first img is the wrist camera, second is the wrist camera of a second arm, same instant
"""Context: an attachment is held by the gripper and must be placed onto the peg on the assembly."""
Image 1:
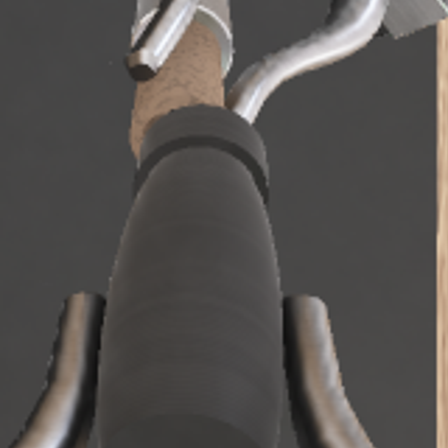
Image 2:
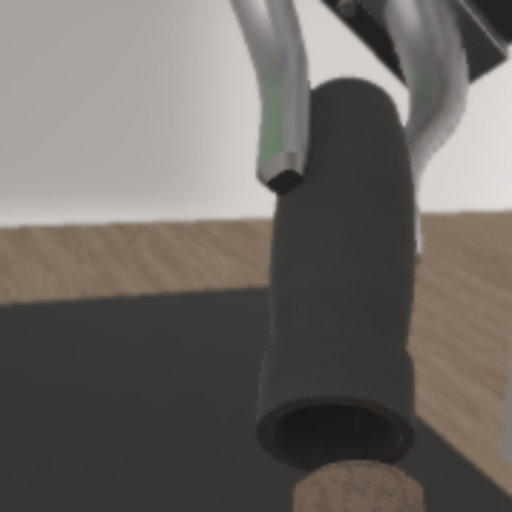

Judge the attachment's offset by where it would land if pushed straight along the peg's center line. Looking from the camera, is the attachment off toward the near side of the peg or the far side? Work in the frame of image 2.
Near side

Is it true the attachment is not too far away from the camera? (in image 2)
Yes

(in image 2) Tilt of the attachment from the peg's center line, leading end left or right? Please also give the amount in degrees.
Left, 1°

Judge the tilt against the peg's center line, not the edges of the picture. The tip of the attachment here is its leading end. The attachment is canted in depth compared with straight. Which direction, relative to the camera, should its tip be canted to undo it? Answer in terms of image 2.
Away from the camera

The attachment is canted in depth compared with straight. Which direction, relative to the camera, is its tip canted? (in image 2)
Toward the camera
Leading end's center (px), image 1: (202, 160)
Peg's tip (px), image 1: (178, 143)
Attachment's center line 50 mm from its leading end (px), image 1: (191, 350)
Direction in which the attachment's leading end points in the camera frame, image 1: [0.07, -0.47, 0.88]
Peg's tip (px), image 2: (358, 482)
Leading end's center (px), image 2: (335, 438)
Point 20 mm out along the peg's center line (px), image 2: (358, 367)
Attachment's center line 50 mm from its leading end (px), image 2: (346, 192)
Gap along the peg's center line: 5.5 mm
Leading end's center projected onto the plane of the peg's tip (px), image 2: (335, 473)
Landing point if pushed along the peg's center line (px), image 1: (202, 145)

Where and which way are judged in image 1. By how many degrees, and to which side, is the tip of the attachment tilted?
2° to the right

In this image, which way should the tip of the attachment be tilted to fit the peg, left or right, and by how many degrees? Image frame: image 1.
Left, 2 degrees
